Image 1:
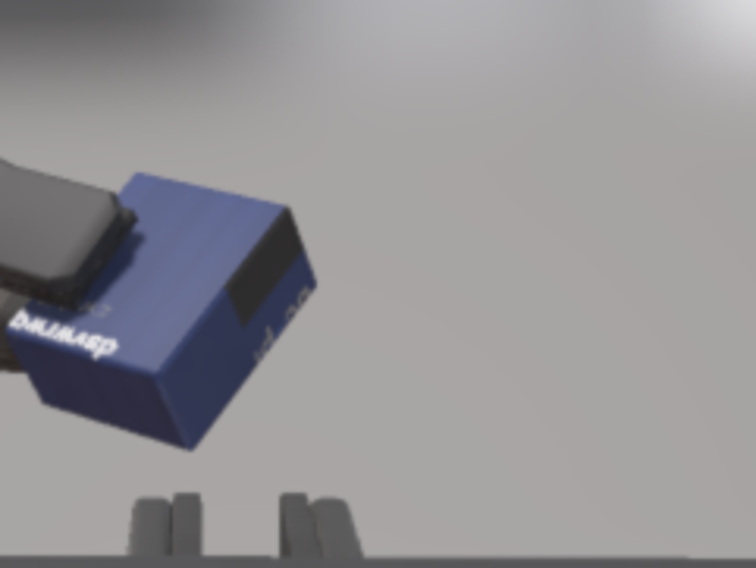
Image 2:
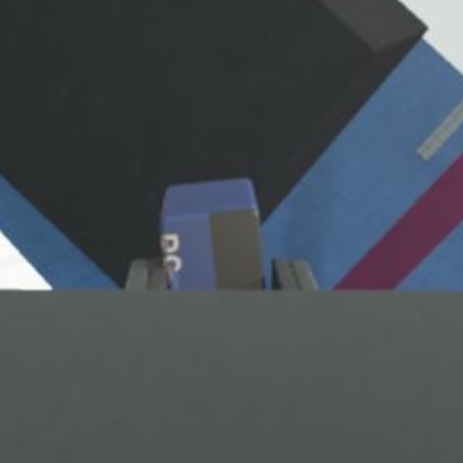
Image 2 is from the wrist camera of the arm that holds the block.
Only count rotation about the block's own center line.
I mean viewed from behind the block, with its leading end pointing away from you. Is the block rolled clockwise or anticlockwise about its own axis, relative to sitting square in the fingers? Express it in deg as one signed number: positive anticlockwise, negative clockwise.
6.6

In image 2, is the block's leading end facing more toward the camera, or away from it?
Away
